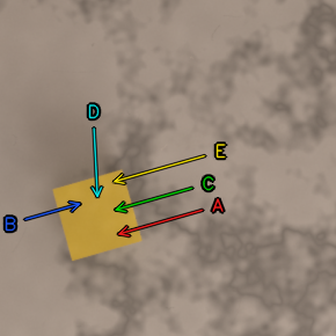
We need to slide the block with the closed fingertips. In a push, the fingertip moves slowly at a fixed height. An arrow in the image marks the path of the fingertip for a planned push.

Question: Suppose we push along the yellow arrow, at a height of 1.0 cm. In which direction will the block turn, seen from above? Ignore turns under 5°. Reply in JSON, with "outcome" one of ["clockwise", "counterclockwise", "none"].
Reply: {"outcome": "counterclockwise"}
